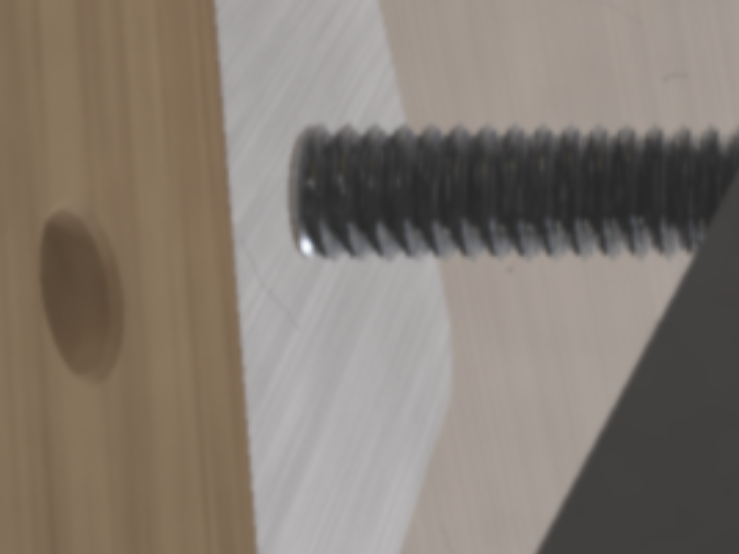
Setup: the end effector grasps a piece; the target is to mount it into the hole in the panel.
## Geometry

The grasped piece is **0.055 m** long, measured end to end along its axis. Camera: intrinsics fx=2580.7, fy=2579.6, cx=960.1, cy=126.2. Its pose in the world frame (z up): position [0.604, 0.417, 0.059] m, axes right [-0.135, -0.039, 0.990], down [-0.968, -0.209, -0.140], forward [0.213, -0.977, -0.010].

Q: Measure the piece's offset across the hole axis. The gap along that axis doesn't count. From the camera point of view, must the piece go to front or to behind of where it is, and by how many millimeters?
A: To front, 2 mm

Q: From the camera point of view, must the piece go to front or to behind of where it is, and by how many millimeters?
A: To front, 2 mm

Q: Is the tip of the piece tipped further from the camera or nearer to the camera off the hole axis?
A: Nearer

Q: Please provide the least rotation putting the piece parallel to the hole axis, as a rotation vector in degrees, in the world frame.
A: [-6, 8, -1]

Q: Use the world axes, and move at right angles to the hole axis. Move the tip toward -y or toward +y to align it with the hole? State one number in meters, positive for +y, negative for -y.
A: +0.001

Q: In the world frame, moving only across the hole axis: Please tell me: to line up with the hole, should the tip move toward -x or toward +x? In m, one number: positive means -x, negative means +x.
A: +0.004

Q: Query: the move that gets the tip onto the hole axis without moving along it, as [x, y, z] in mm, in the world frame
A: [-3.8, 0.8, -0.1]
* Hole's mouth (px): (83, 290)
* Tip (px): (304, 192)
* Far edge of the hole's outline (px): (117, 284)
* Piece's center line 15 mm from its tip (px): (568, 192)
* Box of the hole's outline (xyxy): [44, 208, 119, 373]
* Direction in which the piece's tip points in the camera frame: [-1.00, 0.00, 0.00]
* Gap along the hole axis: 0.013 m
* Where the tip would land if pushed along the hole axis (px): (85, 227)
